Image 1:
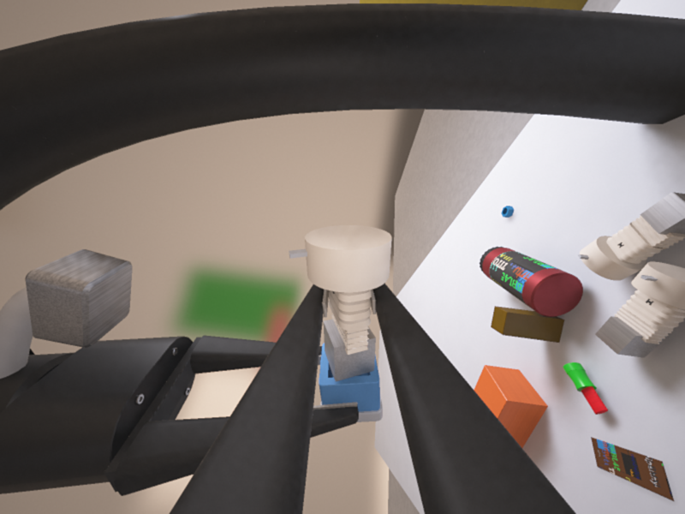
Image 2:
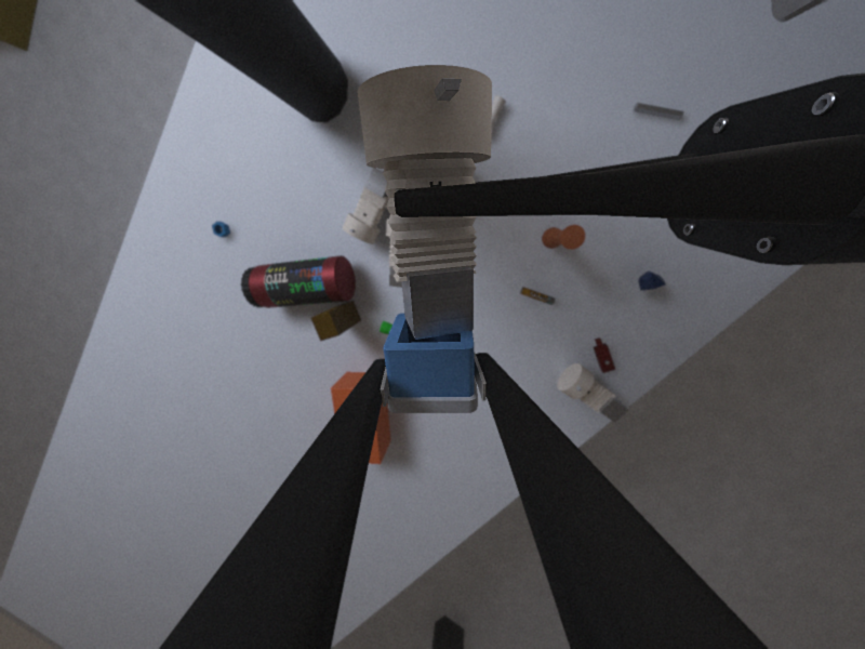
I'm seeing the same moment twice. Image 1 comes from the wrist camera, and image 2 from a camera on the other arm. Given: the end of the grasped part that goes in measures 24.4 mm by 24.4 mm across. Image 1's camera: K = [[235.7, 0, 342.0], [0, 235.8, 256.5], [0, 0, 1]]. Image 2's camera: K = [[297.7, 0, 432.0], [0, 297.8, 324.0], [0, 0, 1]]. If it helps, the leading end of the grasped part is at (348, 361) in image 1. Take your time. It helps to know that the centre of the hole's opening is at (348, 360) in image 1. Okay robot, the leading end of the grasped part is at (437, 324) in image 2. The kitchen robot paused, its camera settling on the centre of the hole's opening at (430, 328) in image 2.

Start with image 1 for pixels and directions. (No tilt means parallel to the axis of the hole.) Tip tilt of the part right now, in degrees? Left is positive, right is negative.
+3°
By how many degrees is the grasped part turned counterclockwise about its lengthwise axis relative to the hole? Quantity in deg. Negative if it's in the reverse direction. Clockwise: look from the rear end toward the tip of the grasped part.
17
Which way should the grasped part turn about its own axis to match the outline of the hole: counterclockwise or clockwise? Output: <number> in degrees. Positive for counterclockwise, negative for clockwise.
-17
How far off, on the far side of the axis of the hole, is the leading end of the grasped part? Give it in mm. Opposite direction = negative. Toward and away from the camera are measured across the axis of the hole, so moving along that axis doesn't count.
-2.9
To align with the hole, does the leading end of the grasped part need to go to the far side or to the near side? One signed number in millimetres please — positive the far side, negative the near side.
2.9
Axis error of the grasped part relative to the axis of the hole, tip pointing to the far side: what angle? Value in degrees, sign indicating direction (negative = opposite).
0
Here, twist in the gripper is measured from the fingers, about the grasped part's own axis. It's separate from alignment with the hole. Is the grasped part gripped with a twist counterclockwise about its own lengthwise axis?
yes
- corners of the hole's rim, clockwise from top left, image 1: (329, 347), (365, 344), (370, 375), (327, 377)
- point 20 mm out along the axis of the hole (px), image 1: (346, 334)
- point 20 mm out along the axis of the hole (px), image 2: (427, 284)
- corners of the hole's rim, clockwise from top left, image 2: (406, 316), (459, 315), (460, 341), (397, 342)
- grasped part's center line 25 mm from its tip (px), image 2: (434, 267)
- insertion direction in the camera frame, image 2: [0.06, 0.90, 0.43]
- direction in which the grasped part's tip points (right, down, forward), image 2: [0.05, 0.92, 0.38]
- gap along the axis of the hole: 1.5 mm
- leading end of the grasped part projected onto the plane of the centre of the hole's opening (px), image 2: (437, 328)
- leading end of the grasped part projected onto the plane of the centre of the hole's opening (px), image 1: (348, 363)
